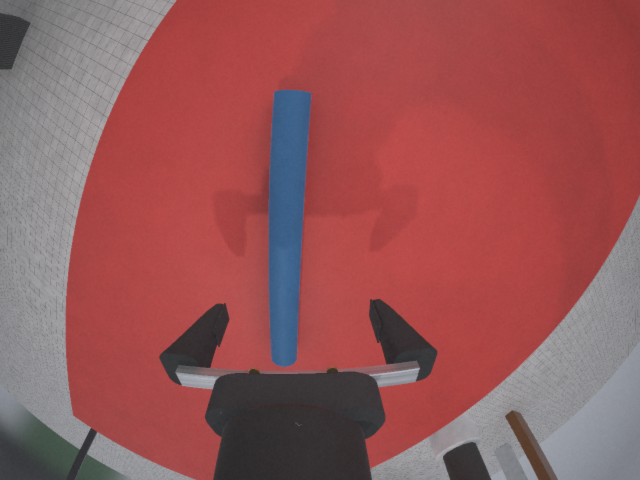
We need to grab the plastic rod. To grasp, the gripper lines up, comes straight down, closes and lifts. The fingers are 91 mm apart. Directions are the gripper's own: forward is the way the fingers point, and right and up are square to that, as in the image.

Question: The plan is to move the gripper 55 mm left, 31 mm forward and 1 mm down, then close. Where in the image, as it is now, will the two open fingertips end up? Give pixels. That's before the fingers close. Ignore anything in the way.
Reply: (173, 286) and (286, 286)

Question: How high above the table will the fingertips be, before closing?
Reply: 14 mm

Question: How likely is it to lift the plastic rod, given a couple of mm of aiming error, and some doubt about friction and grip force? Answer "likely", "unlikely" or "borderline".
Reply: unlikely

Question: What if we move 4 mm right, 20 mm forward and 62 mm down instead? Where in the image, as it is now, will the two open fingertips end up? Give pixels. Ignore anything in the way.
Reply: (252, 356) and (363, 352)
